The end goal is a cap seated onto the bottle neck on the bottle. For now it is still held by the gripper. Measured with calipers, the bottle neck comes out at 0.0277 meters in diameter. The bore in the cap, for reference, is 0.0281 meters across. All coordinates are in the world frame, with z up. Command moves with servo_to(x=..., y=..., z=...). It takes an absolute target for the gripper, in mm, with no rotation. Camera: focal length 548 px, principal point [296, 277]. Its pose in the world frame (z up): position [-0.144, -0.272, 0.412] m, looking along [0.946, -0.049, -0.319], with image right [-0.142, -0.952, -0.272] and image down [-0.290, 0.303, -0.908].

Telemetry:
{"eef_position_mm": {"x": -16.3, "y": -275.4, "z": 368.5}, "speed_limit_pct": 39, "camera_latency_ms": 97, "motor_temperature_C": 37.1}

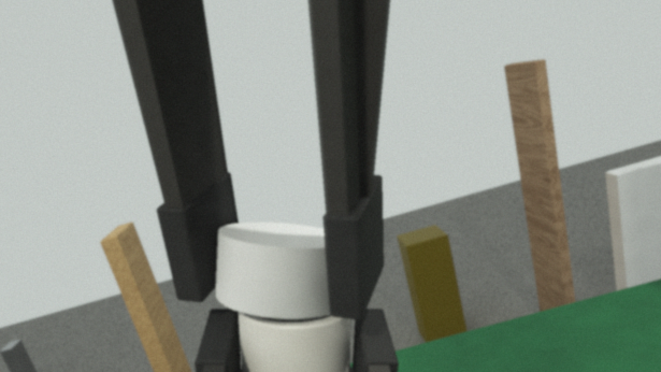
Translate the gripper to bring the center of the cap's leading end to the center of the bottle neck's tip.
servo_to(x=-17.5, y=-278.6, z=365.8)
